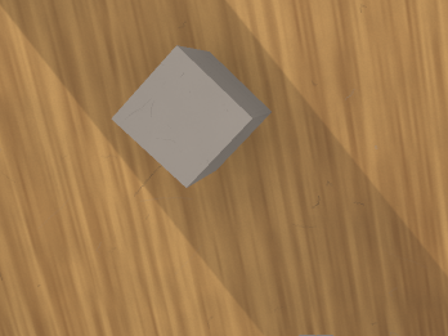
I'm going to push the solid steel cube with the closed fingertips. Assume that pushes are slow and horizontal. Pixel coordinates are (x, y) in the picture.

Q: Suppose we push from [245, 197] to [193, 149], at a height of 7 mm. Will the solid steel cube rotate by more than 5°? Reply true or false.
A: true
